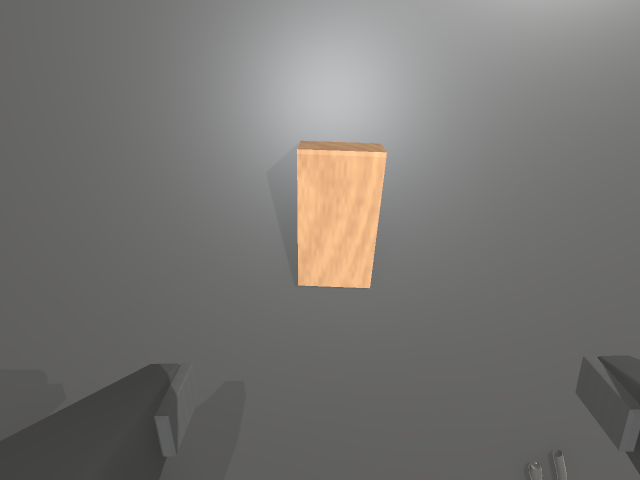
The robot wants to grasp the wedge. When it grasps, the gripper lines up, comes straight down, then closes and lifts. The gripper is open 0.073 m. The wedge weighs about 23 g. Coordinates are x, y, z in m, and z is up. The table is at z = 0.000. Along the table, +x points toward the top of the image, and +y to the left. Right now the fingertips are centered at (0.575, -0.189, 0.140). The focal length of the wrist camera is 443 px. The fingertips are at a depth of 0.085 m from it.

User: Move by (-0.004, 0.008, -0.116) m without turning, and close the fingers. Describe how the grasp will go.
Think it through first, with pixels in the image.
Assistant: Open fingertips: (252, 216) and (418, 211)
Their height above the table: 0.024 m
Way in: clear.
Between the pads: nothing. They close 0.006 m short of it.
Answer: The fingers miss it, and close on air.

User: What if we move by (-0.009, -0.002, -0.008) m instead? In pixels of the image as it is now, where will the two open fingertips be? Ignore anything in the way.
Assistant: (217, 390) and (557, 385)

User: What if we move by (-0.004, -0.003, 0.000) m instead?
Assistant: (212, 395) and (588, 390)

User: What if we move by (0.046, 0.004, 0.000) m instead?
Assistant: (144, 140) and (617, 123)

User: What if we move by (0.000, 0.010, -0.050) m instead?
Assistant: (210, 270) and (455, 264)

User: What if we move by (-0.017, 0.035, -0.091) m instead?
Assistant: (177, 265) and (359, 260)
